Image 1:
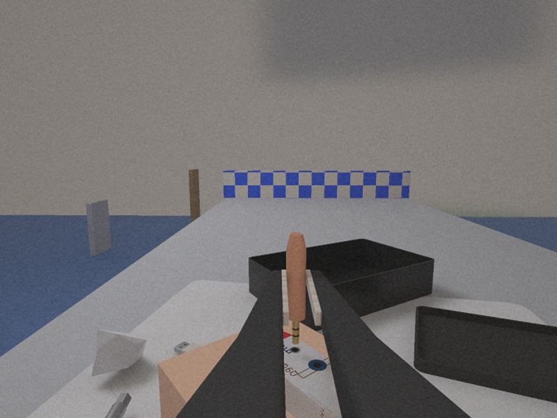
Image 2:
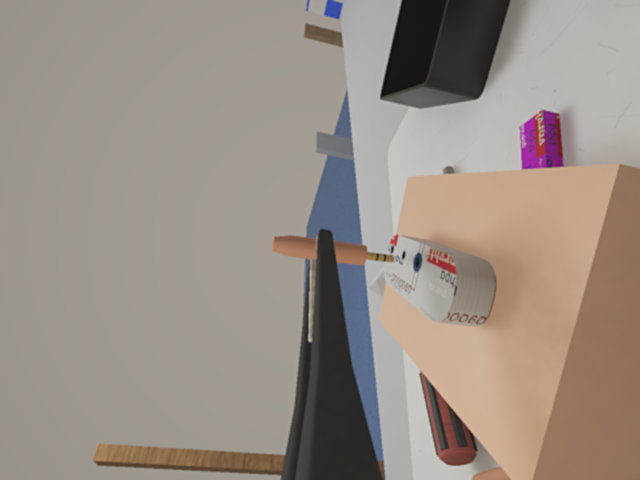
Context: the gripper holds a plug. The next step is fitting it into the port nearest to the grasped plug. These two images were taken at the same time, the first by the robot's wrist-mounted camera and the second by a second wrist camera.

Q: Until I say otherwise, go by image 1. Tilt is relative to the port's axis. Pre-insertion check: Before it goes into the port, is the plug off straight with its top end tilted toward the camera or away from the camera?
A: Its top end is tilted 2° toward the camera.
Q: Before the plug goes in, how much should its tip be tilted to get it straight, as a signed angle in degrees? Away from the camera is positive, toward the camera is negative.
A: -2°
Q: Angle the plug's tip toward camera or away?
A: toward
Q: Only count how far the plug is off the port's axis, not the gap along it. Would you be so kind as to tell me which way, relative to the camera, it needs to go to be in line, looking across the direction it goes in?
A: Away from the camera
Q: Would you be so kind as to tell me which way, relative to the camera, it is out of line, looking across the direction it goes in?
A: Toward the camera
